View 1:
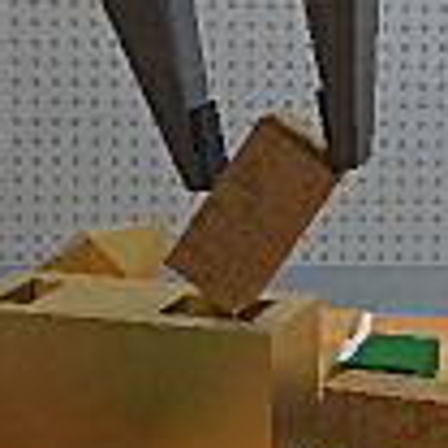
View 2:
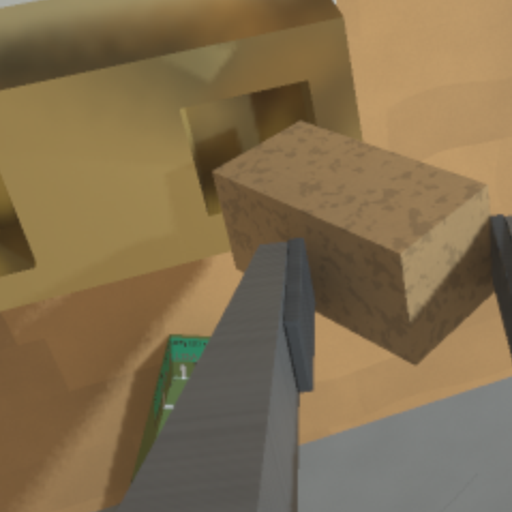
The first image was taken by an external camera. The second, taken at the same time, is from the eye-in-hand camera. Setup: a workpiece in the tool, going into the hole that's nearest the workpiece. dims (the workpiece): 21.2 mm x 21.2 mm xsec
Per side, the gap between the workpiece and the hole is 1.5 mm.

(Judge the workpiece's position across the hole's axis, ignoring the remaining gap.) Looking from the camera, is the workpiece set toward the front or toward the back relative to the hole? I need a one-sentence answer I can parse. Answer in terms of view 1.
It is set toward the front.

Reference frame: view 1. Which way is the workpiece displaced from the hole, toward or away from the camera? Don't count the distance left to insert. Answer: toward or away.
toward
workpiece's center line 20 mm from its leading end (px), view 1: (254, 217)
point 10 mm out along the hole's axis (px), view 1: (217, 267)

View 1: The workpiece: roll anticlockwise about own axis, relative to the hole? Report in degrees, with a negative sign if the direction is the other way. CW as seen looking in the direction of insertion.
-1
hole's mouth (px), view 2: (257, 149)
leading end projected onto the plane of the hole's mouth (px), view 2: (263, 173)
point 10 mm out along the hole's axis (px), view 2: (264, 175)
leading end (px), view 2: (268, 194)
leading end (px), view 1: (211, 281)

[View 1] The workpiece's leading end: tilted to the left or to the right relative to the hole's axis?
left

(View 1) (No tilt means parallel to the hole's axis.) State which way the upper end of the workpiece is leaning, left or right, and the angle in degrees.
Right, 32 degrees

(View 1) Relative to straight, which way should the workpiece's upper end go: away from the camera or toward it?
Its upper end should go away from the camera.
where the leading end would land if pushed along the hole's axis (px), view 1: (211, 311)
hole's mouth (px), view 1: (217, 307)
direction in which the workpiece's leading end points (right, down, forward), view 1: [-0.57, 0.75, 0.34]
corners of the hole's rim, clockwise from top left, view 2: (179, 109), (308, 79), (328, 186), (208, 216)
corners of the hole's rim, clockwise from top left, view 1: (156, 313), (187, 293), (277, 300), (249, 321)
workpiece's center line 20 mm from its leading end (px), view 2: (344, 227)

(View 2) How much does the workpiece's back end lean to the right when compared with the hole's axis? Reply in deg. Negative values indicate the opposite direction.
33

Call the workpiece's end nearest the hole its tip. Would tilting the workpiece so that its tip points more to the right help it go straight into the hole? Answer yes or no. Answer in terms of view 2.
yes
